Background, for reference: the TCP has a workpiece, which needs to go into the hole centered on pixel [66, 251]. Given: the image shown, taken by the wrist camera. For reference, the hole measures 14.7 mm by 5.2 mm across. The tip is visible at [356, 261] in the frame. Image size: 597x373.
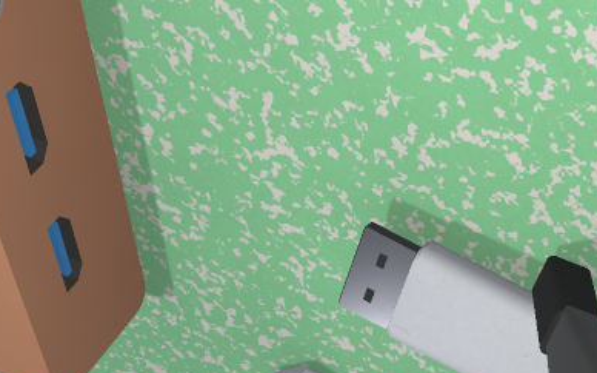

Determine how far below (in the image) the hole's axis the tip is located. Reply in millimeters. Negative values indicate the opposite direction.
-14.8
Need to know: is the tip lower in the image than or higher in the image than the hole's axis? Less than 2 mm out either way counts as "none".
Higher
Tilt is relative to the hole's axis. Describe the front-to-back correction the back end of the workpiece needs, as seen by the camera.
Leaning toward the camera
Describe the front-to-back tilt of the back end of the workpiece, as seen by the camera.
Leaning away from the camera
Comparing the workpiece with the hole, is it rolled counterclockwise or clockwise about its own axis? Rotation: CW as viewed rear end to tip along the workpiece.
Clockwise
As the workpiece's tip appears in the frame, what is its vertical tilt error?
Tip tilted up
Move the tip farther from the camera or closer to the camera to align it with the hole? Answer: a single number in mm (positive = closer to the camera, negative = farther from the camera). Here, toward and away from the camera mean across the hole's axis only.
-3.7
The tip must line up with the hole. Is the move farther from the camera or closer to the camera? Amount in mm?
Farther, 3.7 mm
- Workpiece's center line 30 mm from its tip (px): [527, 349]
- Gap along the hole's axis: 46.8 mm
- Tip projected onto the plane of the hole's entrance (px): [85, 159]
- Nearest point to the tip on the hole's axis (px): [330, 352]
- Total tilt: 8°
